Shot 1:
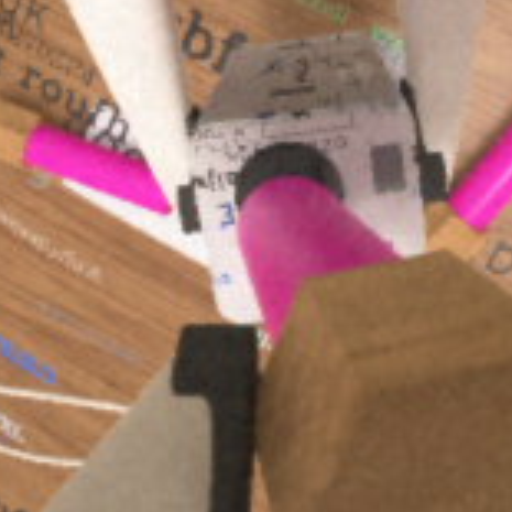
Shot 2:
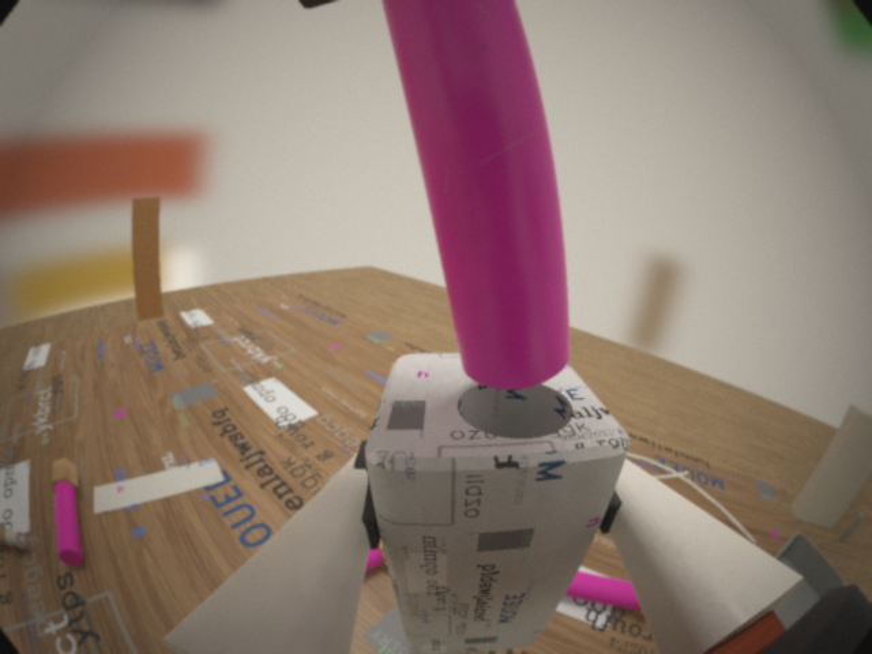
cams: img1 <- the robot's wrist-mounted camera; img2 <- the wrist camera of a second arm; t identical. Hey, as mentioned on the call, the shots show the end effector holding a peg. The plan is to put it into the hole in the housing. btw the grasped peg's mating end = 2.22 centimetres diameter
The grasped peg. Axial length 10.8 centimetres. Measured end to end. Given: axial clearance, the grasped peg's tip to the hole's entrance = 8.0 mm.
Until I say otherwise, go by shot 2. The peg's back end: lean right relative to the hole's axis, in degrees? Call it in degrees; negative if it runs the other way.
-8.1
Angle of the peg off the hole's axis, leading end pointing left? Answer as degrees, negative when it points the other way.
-8.1
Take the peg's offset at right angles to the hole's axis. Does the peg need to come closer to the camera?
Yes.
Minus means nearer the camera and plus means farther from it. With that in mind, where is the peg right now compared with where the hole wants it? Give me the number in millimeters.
+5 mm
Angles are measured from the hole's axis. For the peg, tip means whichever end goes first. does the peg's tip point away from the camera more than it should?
yes
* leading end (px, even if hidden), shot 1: (289, 228)
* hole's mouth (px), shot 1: (289, 194)
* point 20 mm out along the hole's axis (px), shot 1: (287, 230)
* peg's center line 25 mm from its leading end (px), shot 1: (309, 259)
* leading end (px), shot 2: (515, 359)
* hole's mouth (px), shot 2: (515, 404)
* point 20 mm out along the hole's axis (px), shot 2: (522, 307)
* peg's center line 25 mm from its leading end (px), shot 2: (500, 238)
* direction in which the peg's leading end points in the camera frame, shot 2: [0.20, 0.89, 0.42]
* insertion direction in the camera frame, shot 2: [0.02, 0.96, 0.29]
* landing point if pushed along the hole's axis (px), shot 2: (513, 394)
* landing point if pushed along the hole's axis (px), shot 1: (290, 214)
